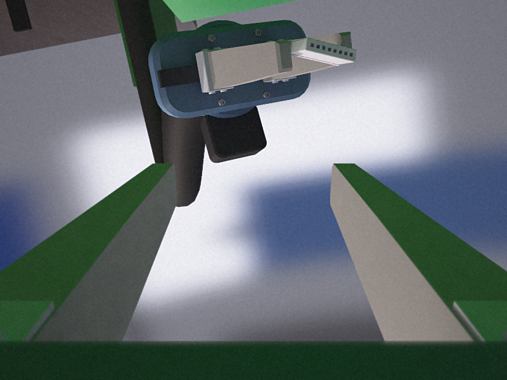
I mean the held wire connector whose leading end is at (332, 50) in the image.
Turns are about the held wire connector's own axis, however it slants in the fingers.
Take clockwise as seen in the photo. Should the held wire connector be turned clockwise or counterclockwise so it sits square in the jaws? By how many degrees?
counterclockwise, 18°
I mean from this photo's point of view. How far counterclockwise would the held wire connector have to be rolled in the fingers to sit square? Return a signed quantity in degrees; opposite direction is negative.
18
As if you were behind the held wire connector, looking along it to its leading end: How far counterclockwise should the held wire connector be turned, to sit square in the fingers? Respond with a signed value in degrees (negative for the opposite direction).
-18
